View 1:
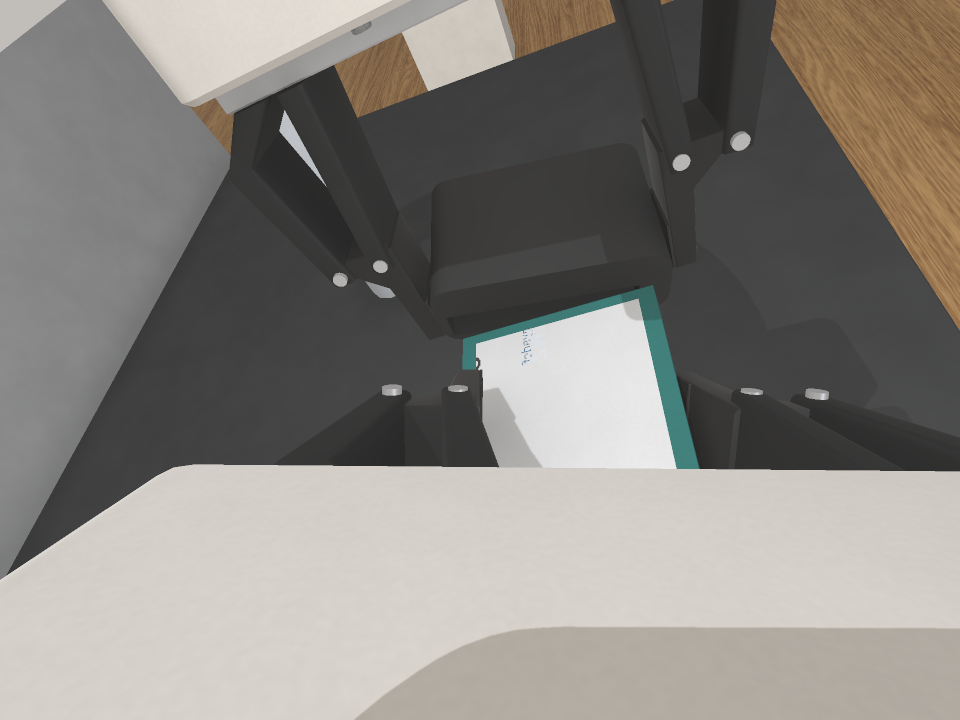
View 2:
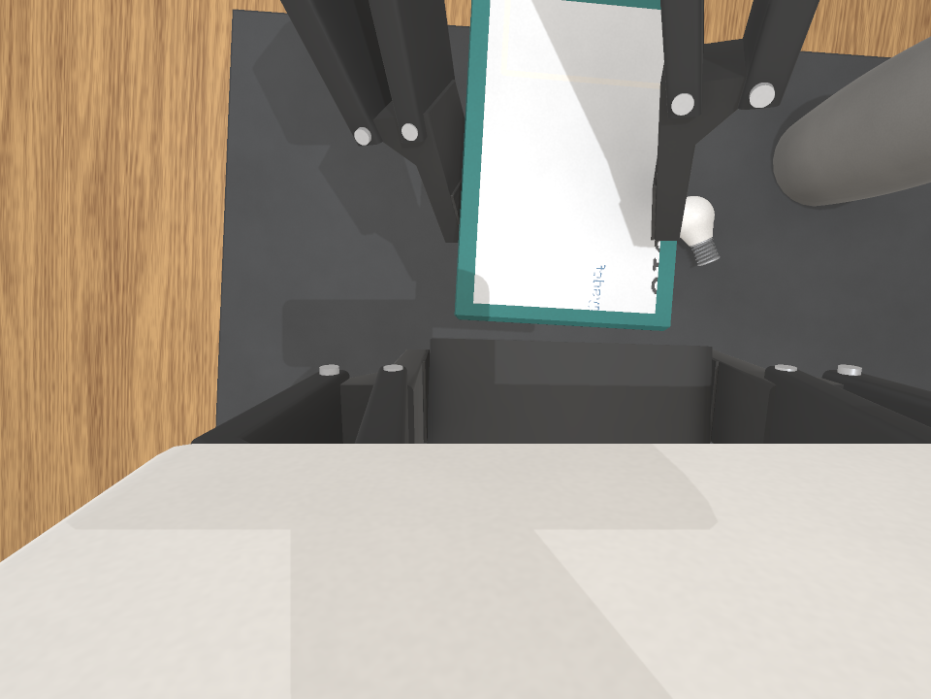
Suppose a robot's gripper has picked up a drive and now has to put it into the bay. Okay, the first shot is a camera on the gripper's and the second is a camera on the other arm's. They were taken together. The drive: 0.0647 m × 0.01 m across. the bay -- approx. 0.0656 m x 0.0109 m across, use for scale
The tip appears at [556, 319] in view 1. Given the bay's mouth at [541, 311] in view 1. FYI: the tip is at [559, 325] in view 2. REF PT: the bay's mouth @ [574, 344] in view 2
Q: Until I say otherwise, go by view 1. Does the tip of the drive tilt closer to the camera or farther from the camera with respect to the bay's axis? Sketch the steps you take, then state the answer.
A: Tip at [556, 319]
50 mm back along its center line: [570, 457]
If it were straight, that would be at [576, 461]
The difference has a component of 3.9 px closer to the camera
At about 1.26 px/mm, that's 3.9 / 1.26 = 3.1 mm
Its tail end leans asin(3.1 / 50) = 4° that way, so its tip points farther from the camera
Answer: Farther
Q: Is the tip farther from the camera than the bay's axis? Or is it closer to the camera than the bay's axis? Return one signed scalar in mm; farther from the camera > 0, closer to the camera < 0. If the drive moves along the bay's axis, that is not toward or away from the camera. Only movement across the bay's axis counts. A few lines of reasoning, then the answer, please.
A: View 1: tip at [556, 319], bay at [541, 311]
View 2: tip at [559, 325], bay at [574, 344]
Let g be the gap along the axis, d the offset away from view 1's camera, and s the offset to the right in view 1
s ≈ 4.4 mm
In view 1 it looks 3.3 mm out along the axis: 0.8 g + 0.6 d - 0.01 s = 3.3
In view 2 it looks 5.7 mm out along the axis: 1.0 g - 0.03 d = 5.7
Solving: g = 5.6 mm, d = -1.9 mm
Answer: -1.9
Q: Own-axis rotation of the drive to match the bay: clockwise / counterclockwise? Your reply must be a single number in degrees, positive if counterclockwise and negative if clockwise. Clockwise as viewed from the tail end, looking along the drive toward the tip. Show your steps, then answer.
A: Across its tip, its midline runs from [472, 342] to [650, 293]
Matched to the bay, that would run from [466, 331] to [652, 306]
So it's rolled about 12° counterclockwise
Answer: -12
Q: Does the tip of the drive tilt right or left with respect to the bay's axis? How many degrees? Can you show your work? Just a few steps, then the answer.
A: Tip at [556, 319]
50 mm back along its center line: [570, 457]
If it were straight, that would be at [576, 461]
The difference has a component of 6.0 px left
At about 3.58 px/mm, that's 6.0 / 3.58 = 1.7 mm
Its tail end leans asin(1.7 / 50) = 2° that way, so its tip points right
Answer: 2° right
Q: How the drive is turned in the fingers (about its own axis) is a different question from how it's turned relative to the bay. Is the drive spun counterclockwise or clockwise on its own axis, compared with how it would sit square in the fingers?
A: Counterclockwise
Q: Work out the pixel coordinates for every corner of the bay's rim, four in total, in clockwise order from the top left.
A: [446, 318], [639, 285], [638, 305], [454, 335]
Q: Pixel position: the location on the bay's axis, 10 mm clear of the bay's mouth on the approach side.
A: [544, 335]
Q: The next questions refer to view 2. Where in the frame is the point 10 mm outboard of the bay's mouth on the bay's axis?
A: [575, 312]
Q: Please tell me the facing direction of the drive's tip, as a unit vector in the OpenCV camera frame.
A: [-0.06, 1.00, 0.05]
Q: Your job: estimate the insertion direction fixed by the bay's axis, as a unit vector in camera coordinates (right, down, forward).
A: [-0.03, 1.00, -0.01]
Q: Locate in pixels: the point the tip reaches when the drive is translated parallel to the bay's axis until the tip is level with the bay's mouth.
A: [559, 343]
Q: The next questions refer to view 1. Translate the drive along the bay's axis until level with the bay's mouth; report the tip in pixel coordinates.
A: [554, 306]
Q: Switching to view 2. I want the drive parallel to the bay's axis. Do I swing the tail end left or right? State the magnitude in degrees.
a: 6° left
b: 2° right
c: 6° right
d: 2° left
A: d
